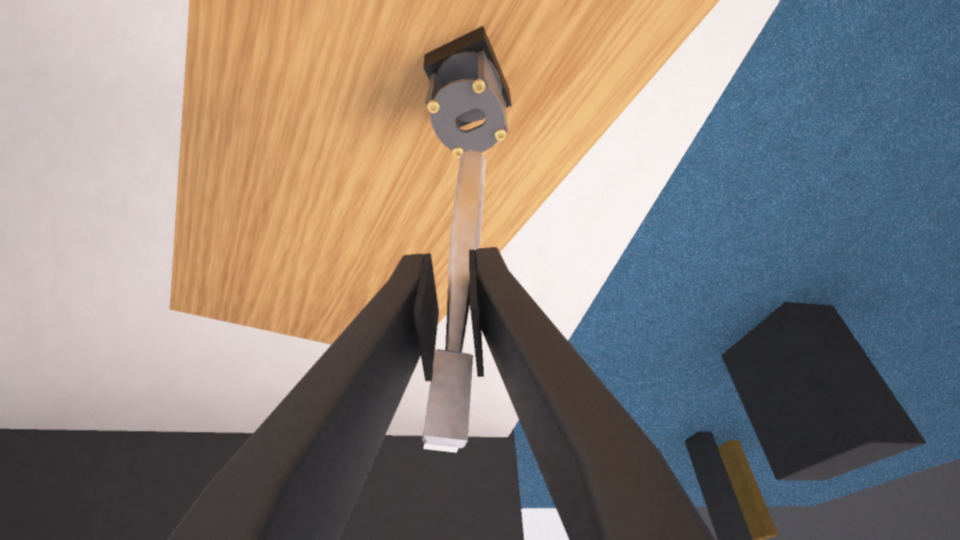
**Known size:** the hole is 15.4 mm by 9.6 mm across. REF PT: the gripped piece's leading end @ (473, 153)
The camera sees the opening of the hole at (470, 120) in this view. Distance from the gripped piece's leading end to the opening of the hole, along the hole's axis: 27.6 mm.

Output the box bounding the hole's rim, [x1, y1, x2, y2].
[455, 108, 486, 132]
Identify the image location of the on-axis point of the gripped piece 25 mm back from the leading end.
(469, 191)
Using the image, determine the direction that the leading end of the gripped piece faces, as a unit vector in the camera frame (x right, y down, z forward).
[0.05, -0.76, 0.64]
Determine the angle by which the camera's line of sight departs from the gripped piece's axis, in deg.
35
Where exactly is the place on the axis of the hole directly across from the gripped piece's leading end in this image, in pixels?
(469, 150)
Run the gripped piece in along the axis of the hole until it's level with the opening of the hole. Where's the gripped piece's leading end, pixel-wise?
(473, 123)
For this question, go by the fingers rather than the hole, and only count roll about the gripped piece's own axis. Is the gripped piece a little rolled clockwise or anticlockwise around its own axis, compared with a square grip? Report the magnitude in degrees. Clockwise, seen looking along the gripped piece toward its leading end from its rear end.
14° clockwise
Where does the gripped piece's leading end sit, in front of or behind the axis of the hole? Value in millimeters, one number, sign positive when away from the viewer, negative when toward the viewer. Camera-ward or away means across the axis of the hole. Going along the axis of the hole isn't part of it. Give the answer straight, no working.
+1.2
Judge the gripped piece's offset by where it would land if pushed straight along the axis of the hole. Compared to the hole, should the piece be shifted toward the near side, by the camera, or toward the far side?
Toward the near side, 1.2 mm.
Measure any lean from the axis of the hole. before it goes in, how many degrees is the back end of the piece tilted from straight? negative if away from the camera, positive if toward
-5°
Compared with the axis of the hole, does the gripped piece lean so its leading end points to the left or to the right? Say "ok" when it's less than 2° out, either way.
Right
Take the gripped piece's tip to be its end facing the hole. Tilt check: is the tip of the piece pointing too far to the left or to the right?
right
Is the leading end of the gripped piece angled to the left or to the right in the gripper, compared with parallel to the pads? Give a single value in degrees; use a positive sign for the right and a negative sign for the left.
+6
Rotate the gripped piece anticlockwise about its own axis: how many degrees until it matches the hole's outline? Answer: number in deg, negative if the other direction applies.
+35
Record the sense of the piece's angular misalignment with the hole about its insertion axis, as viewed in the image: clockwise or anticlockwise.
clockwise
